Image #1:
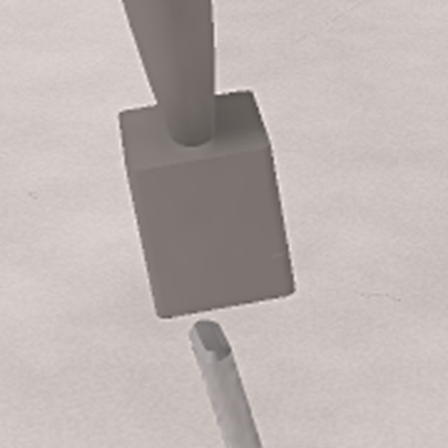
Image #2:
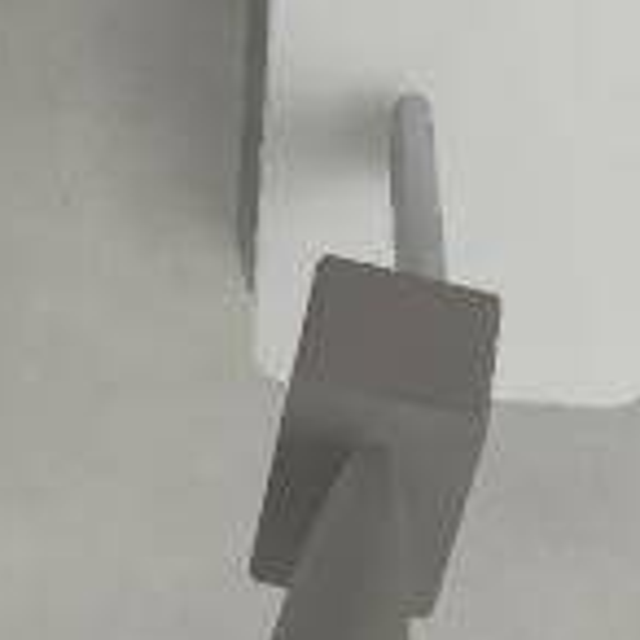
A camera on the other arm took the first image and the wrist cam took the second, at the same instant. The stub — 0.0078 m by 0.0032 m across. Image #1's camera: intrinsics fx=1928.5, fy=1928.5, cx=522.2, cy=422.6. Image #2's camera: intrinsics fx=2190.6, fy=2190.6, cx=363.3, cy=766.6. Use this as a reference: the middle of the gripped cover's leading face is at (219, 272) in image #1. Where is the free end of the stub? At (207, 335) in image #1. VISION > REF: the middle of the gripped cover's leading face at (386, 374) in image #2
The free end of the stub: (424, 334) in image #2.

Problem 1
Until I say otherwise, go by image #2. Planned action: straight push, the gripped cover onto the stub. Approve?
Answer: Not yet. Swing the gripped cover's back end 8° right and 6° to the near side, pivoting on its leading end. Turn it 7° counterclockwise, as seen from its back end. Move the gripped cover 3 mm right. Then guide it straight on.
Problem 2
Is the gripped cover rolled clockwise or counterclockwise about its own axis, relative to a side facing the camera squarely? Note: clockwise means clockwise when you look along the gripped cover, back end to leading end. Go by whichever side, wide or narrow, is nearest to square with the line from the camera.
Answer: clockwise
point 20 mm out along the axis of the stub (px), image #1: (149, 157)
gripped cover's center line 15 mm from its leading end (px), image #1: (191, 125)
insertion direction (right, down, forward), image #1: [0.17, 0.79, 0.59]
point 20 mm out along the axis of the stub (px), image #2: (435, 481)
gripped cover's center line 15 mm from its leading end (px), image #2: (363, 507)
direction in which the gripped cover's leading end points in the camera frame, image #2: [0.11, -0.71, 0.70]
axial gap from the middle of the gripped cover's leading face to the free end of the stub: 6 mm
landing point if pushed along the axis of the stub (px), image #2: (384, 332)
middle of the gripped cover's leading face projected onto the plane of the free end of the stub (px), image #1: (235, 324)
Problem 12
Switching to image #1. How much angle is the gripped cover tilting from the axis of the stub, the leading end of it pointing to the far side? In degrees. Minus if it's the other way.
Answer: -7
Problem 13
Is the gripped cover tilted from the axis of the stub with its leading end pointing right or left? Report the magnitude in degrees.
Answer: 6° left
